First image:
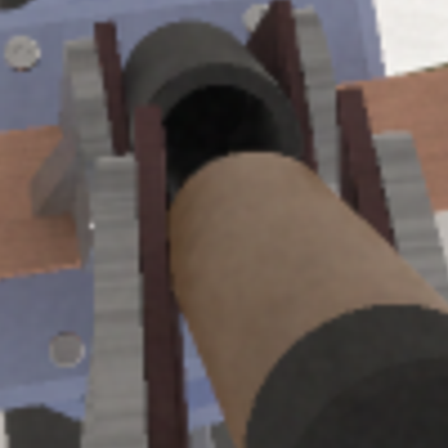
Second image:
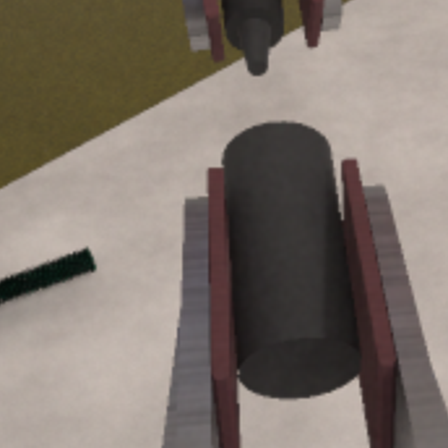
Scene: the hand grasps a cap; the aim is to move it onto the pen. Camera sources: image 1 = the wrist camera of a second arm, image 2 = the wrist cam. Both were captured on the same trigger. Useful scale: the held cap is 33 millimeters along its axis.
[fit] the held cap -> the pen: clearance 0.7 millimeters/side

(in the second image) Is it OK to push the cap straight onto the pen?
Not yet. Swing the cap's rear end 2° nearer to the camera, pivoting on its leading end. Shift the cap 2 mm to the left and 2 mm nearer to the camera. Then slide it straight on.
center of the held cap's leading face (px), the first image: [219, 146]
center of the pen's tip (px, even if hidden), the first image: [222, 194]
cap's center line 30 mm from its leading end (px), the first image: [192, 94]
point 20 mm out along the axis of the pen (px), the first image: [198, 157]
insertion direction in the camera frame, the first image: [0.16, 0.16, -0.97]
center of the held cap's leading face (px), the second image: [276, 156]
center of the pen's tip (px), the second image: [257, 68]
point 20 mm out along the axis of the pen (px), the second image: [266, 175]
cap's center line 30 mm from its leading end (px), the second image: [298, 349]
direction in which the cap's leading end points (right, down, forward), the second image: [-0.13, -0.82, 0.56]
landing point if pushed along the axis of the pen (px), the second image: [269, 75]
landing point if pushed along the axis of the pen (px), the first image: [240, 173]

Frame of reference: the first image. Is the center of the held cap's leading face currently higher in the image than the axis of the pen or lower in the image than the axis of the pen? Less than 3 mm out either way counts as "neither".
neither

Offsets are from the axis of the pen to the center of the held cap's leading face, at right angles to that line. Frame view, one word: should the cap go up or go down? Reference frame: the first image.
down
